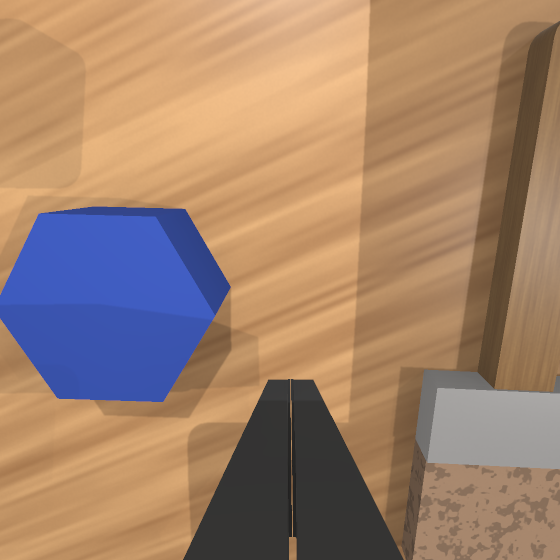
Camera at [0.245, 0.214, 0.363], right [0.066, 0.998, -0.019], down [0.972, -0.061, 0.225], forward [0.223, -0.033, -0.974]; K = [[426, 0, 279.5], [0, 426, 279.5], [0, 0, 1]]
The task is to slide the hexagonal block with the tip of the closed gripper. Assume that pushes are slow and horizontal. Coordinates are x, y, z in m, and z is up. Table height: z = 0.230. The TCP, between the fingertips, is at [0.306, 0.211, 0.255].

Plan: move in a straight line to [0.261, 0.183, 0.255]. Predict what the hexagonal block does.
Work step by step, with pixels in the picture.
The push goes from [290, 406] to [169, 254].
In the picture, it goes mostly up.
The center of mass is at [126, 296]. Projected to the push's height, it's at [112, 306].
The push's line passes right of the center of mass.
Pushing up, right of the center of mass, turns it counterclockwise.
Answer: It slides, and turns counterclockwise by about 40° (seen from above).
